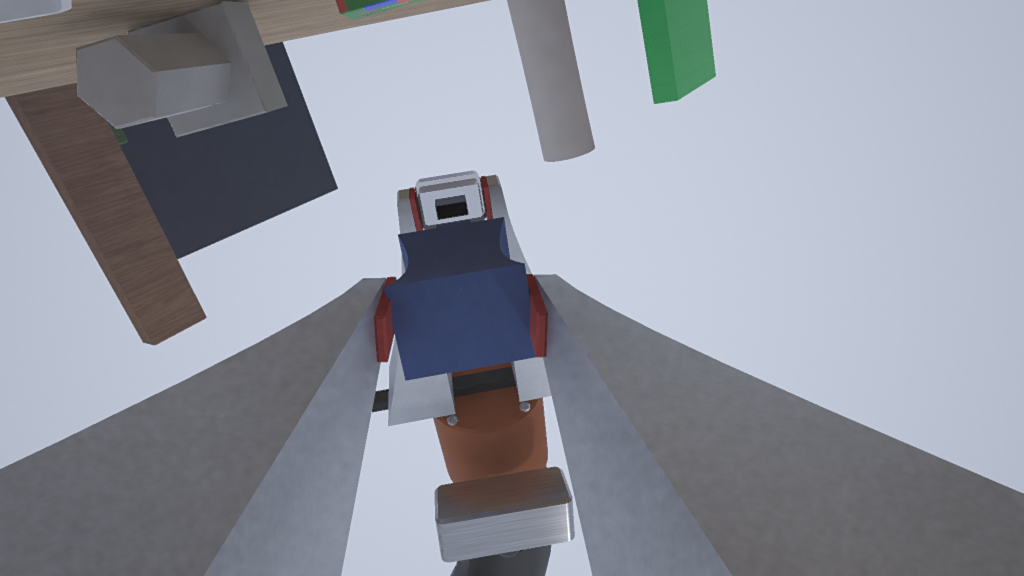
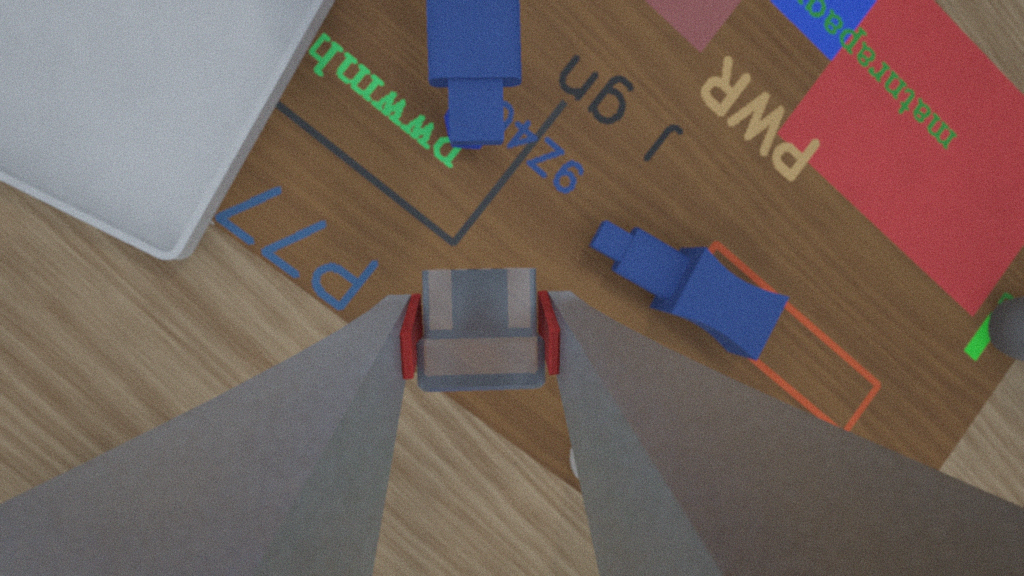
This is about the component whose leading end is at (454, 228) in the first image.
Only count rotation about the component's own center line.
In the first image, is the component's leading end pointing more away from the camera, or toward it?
away
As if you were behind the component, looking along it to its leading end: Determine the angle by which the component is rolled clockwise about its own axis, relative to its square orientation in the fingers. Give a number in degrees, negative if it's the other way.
-8
